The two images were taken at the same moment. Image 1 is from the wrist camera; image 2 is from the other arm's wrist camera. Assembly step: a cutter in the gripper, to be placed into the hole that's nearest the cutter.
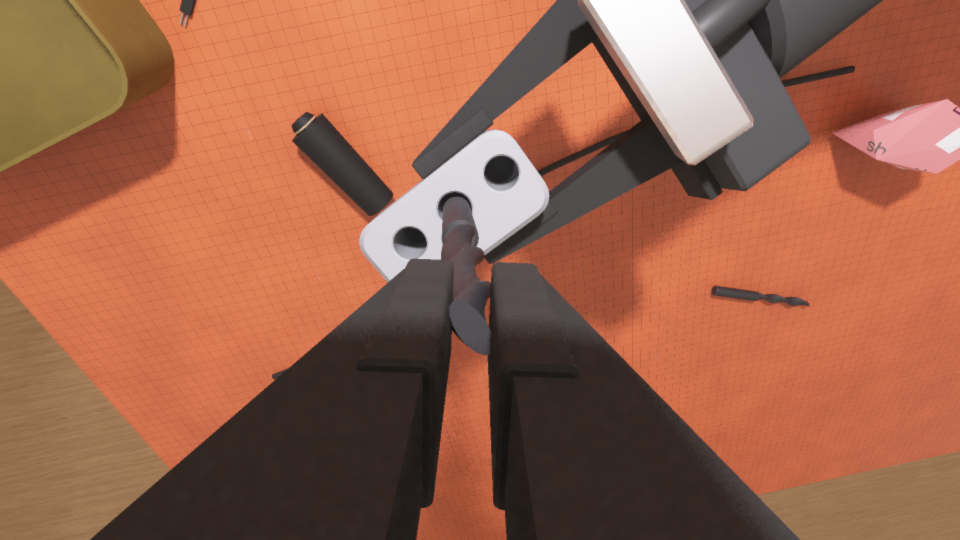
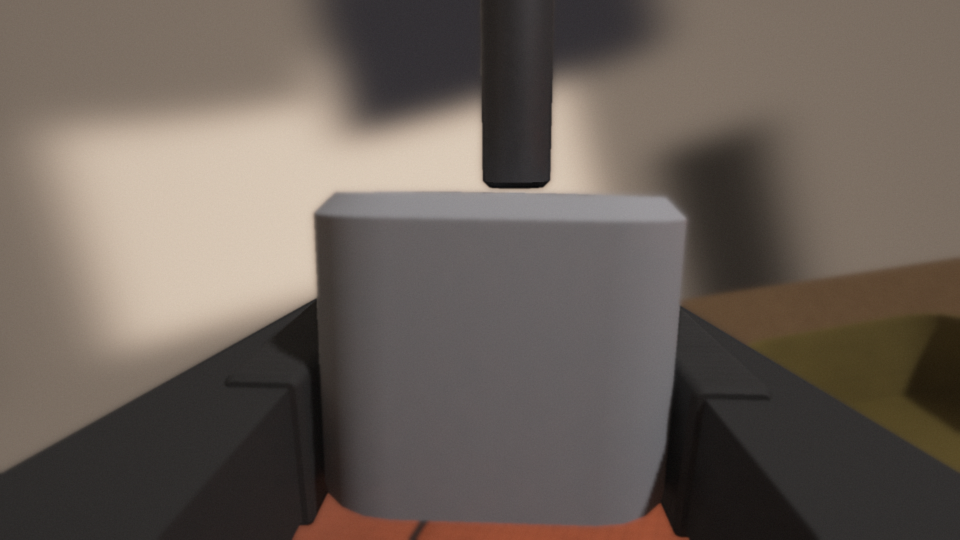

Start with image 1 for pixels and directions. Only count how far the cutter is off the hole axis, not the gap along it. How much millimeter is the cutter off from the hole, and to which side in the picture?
0.7 mm to the right

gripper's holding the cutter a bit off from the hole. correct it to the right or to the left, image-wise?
to the left

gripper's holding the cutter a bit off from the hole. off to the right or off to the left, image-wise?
to the right

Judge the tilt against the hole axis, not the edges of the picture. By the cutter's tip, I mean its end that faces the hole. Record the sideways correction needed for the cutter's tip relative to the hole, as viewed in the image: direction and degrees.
Right, 4°

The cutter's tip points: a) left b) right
a

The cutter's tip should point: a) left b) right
b
